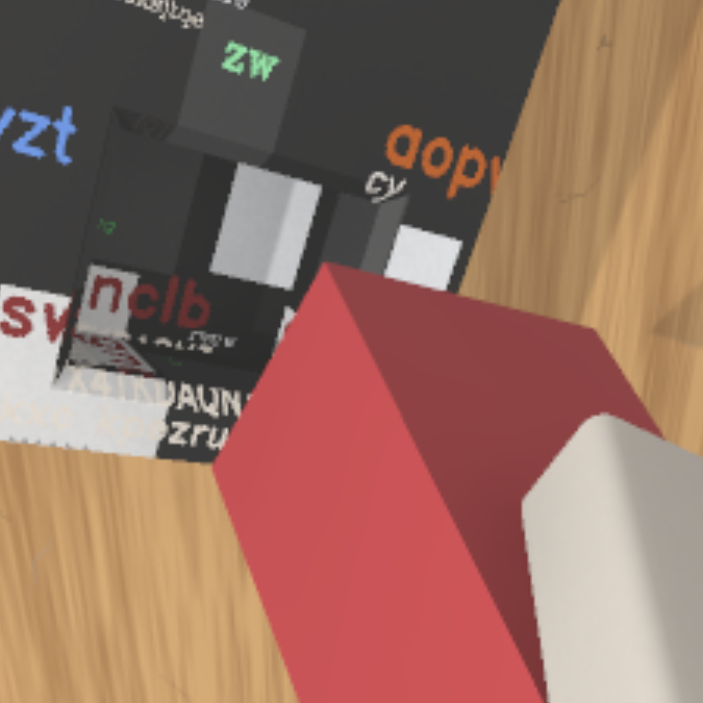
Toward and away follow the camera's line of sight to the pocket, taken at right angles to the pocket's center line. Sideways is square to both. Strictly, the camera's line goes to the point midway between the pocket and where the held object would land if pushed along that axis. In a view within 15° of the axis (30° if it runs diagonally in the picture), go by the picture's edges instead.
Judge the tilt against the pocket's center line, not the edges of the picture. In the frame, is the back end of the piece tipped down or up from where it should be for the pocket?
down
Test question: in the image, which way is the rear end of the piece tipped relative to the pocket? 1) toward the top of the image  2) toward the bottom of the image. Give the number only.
2
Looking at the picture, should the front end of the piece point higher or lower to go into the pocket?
lower
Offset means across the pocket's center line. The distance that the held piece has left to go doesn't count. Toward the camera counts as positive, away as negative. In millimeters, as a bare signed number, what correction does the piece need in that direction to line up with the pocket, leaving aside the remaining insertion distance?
3.3
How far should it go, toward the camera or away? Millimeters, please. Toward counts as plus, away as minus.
+3.3 mm
